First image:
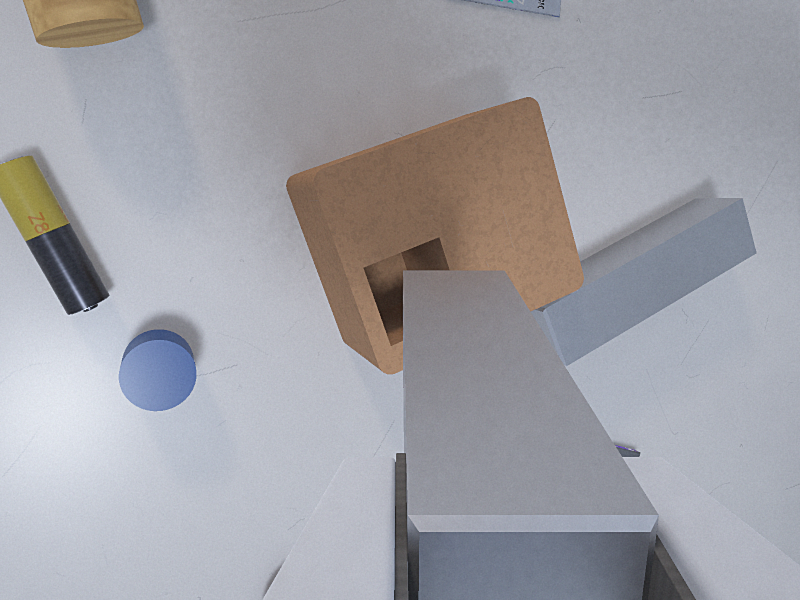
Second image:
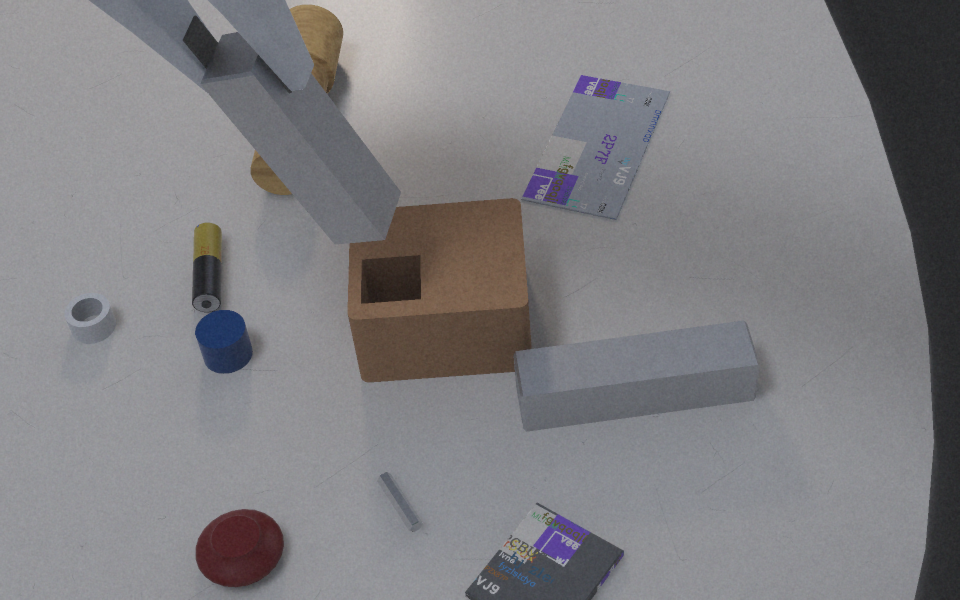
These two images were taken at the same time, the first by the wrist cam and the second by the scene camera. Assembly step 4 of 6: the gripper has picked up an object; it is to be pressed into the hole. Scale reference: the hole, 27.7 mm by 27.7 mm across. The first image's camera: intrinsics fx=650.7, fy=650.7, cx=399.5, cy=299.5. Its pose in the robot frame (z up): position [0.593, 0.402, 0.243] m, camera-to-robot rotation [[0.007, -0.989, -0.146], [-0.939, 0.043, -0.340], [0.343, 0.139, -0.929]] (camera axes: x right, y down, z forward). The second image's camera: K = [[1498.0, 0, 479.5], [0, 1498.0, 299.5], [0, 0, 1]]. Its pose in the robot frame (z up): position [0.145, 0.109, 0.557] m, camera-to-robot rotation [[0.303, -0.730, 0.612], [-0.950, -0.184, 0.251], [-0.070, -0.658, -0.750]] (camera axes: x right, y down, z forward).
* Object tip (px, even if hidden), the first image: [452, 317]
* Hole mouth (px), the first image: [415, 291]
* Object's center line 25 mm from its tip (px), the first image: [460, 350]
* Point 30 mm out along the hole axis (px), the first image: [453, 304]
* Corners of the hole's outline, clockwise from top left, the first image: [363, 267], [439, 237], [463, 313], [390, 346]
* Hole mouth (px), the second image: [390, 279]
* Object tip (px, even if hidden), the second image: [369, 220]
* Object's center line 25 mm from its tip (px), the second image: [341, 184]
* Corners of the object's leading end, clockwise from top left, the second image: [354, 201], [399, 196], [384, 239], [339, 243]
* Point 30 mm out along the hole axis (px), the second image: [383, 234]
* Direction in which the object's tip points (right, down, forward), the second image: [0.43, 0.57, 0.70]
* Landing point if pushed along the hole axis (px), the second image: [380, 279]
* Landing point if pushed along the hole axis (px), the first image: [401, 297]

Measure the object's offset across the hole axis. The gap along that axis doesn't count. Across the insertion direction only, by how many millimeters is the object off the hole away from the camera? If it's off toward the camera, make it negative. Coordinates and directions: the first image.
-4 mm

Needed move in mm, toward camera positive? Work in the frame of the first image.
-4 mm

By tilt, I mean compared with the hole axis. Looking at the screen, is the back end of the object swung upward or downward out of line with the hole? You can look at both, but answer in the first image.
downward

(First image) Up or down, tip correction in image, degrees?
Down 14.9°

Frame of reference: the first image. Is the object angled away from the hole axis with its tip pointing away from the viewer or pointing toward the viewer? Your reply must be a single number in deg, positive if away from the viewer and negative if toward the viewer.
15.8

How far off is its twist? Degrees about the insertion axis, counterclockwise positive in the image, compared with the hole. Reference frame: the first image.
-18.0

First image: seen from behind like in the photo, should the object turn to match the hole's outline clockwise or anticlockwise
anticlockwise
